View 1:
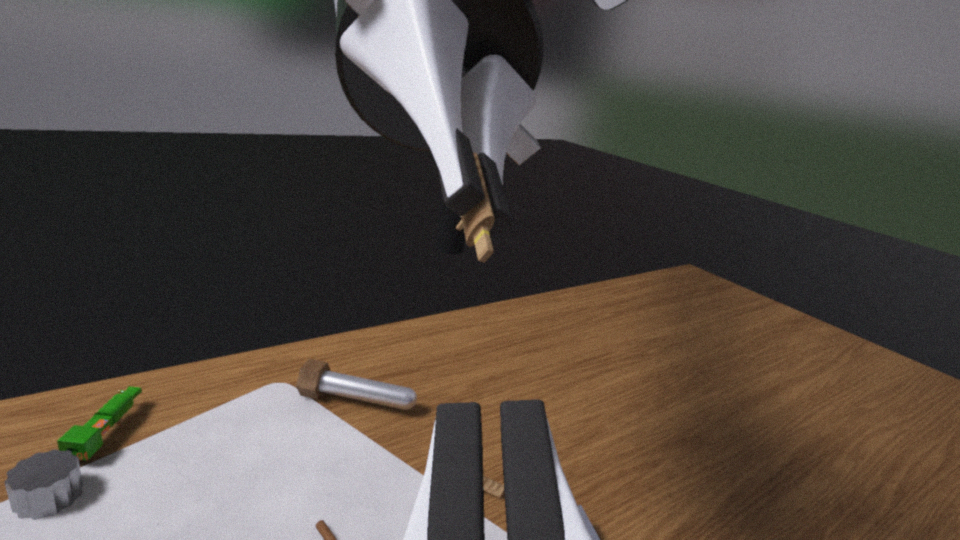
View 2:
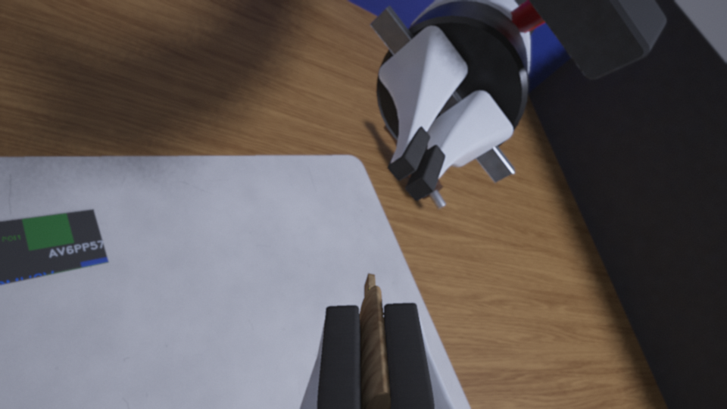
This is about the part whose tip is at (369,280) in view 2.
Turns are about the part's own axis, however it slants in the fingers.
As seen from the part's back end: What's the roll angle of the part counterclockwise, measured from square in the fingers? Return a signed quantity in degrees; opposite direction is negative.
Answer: -17
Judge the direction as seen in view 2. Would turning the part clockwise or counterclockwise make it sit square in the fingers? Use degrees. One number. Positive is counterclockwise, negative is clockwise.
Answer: +17
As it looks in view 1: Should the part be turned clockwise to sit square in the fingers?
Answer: yes
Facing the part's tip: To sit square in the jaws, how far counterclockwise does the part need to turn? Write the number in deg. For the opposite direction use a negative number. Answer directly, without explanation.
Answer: -17
